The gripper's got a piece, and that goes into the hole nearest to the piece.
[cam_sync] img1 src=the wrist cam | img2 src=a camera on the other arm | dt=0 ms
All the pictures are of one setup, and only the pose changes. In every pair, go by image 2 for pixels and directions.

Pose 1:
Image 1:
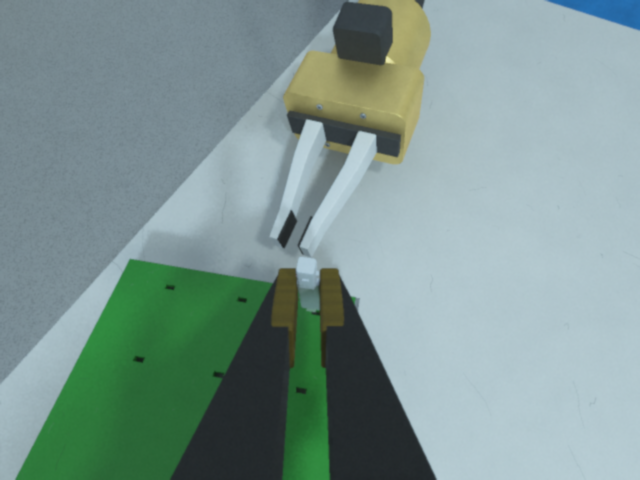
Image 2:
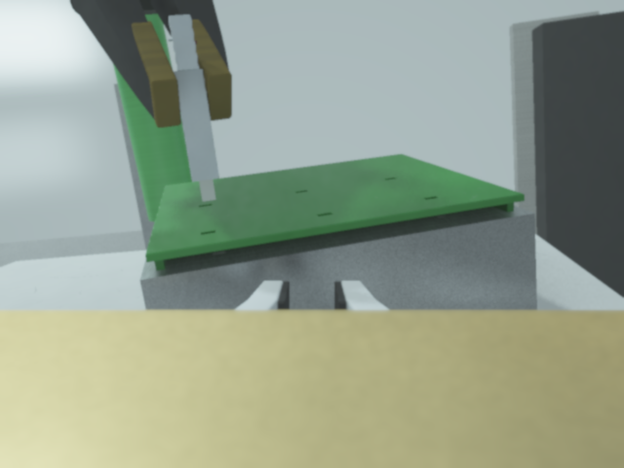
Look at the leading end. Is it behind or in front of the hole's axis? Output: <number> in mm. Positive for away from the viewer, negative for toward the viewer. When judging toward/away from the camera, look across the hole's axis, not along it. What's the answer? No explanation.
3.0
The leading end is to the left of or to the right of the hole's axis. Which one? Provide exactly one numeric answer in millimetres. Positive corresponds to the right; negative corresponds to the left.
2.3
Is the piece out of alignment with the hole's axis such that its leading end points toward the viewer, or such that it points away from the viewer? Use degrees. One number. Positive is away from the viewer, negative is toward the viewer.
-6

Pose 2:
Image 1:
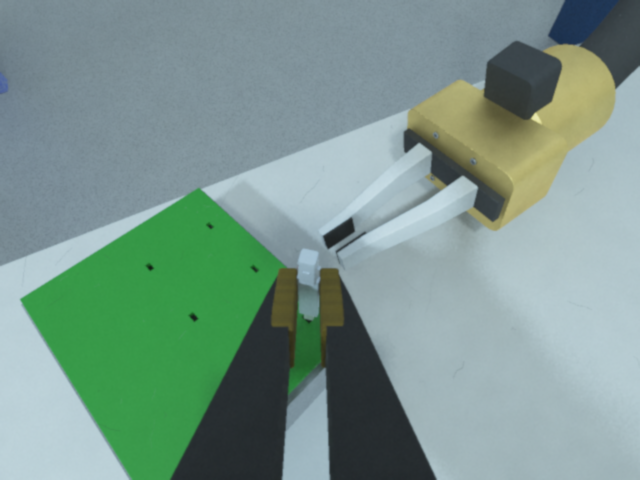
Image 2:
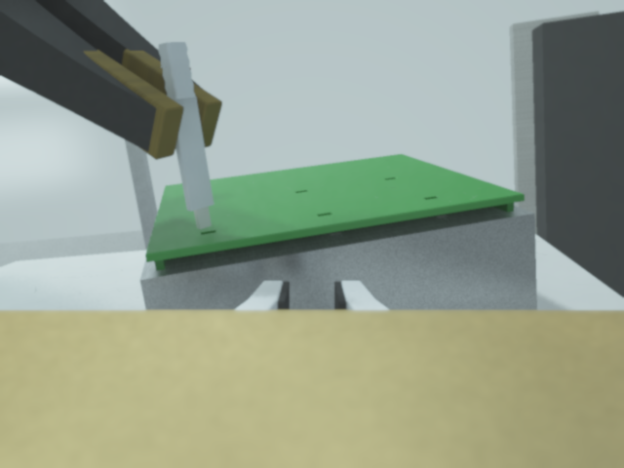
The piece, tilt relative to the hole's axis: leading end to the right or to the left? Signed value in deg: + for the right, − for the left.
0
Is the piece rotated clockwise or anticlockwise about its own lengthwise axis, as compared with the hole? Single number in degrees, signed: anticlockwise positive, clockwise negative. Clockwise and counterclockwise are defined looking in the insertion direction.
31
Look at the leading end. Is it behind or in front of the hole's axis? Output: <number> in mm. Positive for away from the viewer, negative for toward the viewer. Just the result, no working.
-0.3
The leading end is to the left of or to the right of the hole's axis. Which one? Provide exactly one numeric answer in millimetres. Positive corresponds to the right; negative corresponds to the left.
-1.1
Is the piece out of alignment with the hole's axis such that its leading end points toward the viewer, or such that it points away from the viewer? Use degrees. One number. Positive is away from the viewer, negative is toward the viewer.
0

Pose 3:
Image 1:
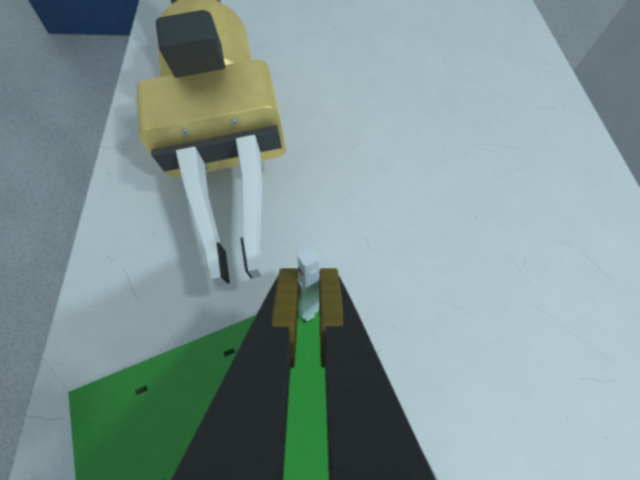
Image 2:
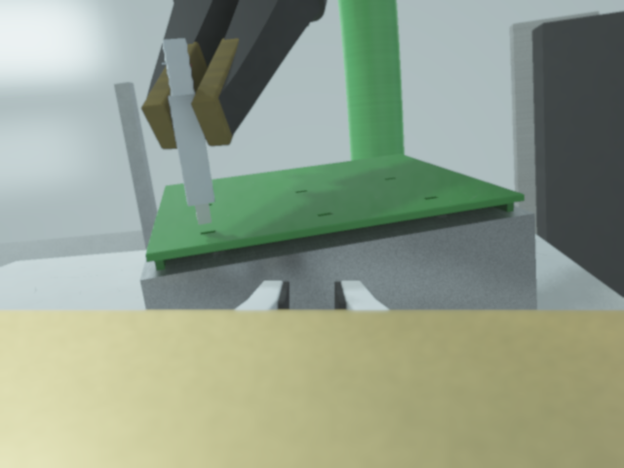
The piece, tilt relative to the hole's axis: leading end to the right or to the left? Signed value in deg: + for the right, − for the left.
0
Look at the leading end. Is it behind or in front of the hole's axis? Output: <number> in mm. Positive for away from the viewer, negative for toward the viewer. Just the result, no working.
1.3
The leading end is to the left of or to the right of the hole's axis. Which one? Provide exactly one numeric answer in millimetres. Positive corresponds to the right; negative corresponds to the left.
-0.7
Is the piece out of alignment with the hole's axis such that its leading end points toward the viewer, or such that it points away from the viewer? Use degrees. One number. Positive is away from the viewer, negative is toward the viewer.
0

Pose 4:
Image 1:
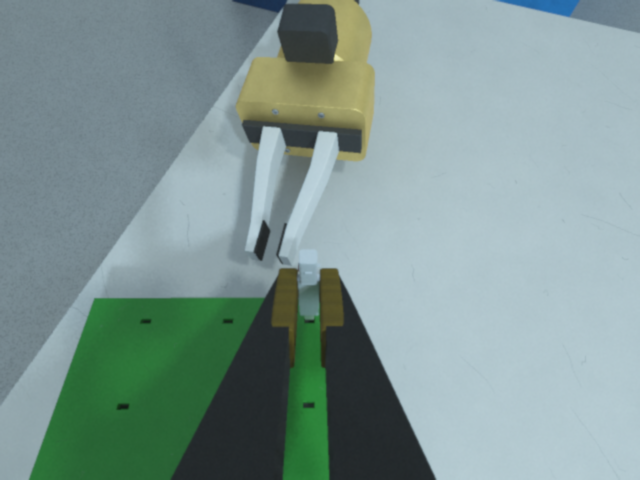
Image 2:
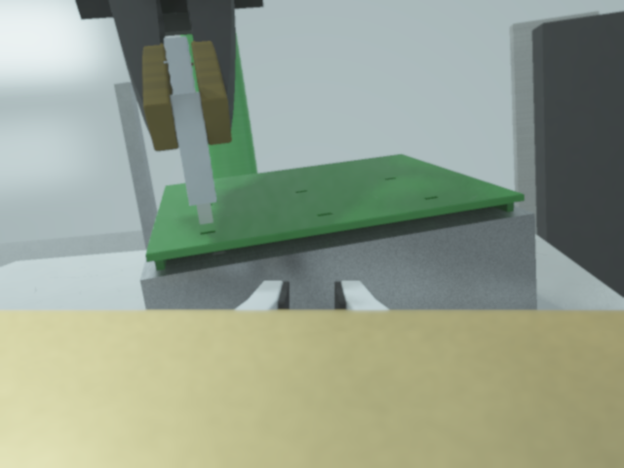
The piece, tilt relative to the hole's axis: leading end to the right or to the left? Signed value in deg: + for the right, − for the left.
0
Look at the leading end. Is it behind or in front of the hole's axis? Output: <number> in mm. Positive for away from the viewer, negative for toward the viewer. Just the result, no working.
0.0
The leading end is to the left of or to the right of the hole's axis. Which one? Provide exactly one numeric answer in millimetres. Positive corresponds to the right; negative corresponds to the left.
0.0
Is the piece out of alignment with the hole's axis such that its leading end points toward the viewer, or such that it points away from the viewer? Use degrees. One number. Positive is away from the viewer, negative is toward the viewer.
0

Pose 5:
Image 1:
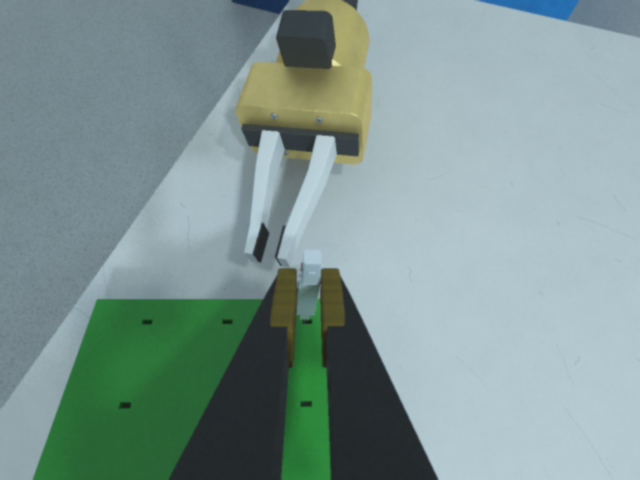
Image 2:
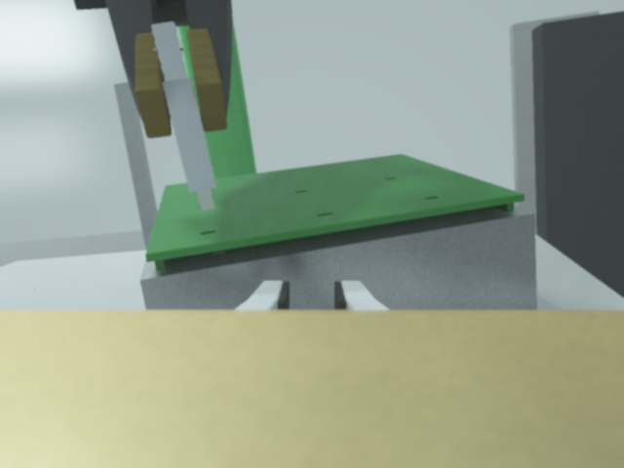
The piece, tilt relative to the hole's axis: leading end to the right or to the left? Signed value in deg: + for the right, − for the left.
4
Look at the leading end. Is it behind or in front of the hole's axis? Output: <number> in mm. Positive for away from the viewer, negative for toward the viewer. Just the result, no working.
1.3
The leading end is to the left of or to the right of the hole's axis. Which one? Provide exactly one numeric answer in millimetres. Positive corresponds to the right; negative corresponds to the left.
1.4

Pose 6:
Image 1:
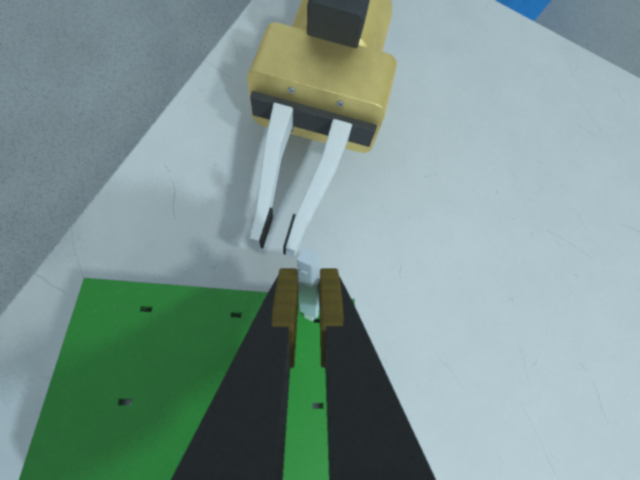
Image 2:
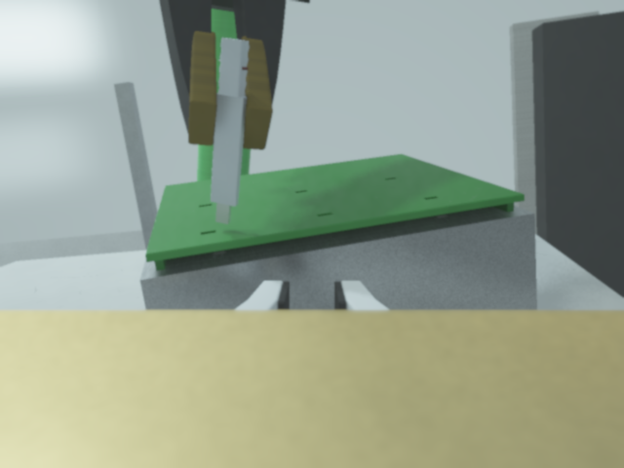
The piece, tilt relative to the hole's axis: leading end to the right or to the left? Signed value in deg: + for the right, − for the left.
-12
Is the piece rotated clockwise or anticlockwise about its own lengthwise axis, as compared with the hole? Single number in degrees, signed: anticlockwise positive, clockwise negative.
-27
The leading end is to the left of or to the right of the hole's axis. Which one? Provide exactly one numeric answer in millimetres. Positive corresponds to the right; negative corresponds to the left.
5.9
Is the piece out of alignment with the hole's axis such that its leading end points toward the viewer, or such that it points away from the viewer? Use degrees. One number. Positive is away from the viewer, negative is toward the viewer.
6
